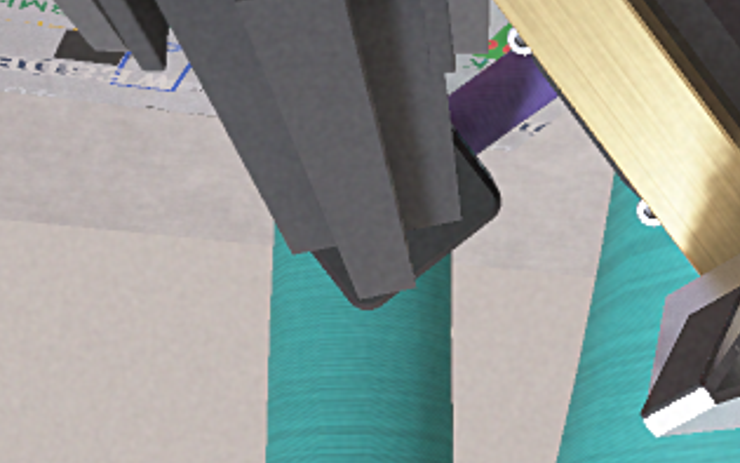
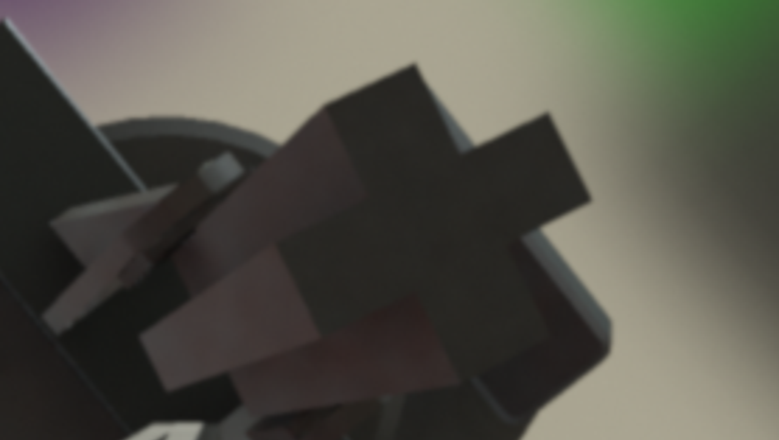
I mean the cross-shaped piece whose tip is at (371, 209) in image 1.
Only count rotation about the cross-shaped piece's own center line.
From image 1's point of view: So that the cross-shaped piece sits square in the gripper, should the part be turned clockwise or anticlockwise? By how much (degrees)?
clockwise, 13°
